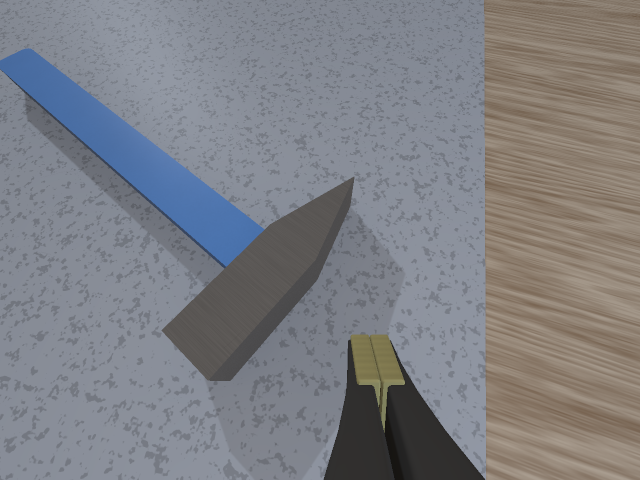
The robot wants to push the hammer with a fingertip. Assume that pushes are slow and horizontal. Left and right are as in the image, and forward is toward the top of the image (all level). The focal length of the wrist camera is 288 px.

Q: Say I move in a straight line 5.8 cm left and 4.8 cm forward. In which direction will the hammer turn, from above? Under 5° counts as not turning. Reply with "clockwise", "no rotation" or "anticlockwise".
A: no rotation

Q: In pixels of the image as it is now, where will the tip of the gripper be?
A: (221, 236)

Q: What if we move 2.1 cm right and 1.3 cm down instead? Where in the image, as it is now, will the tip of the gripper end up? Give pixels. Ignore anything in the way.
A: (417, 361)

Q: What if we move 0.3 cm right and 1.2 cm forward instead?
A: (373, 324)

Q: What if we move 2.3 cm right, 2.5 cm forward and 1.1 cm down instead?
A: (414, 296)

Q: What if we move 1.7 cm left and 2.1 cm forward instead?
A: (318, 300)

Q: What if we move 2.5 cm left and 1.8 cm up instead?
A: (289, 355)

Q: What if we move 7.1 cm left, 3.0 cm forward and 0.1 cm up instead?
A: (181, 276)
